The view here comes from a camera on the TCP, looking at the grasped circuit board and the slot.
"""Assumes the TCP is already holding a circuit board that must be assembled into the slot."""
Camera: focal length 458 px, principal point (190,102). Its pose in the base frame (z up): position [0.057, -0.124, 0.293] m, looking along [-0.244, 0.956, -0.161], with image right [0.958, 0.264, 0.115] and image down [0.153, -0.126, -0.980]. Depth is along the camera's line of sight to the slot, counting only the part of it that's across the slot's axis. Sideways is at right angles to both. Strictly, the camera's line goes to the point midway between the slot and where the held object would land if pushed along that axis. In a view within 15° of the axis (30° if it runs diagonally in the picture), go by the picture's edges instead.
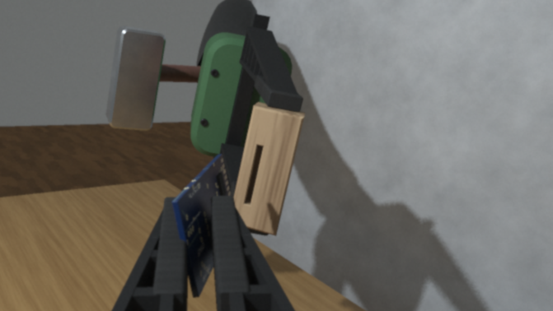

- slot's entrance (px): (253,175)
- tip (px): (227,187)
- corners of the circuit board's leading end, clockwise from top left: (217,154), (222,153), (236,219), (231,220)
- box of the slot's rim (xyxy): [244, 145, 263, 205]
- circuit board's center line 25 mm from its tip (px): (211,209)
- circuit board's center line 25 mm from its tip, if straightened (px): (211,209)
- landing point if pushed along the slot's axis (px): (237,171)
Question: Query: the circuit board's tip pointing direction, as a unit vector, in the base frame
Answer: [0.00, 1.00, -0.03]
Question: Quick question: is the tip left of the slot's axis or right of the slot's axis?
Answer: left
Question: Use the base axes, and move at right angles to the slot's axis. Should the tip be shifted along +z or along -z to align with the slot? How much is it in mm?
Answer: 0.4 mm -z
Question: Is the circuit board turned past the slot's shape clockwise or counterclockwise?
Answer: counterclockwise
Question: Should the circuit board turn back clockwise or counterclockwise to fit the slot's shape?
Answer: clockwise
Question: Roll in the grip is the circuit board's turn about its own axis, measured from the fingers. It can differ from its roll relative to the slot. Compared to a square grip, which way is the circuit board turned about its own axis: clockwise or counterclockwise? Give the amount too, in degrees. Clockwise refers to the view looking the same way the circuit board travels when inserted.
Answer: 11° counterclockwise
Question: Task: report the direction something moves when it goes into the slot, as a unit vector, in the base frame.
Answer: [0.00, 1.00, -0.03]
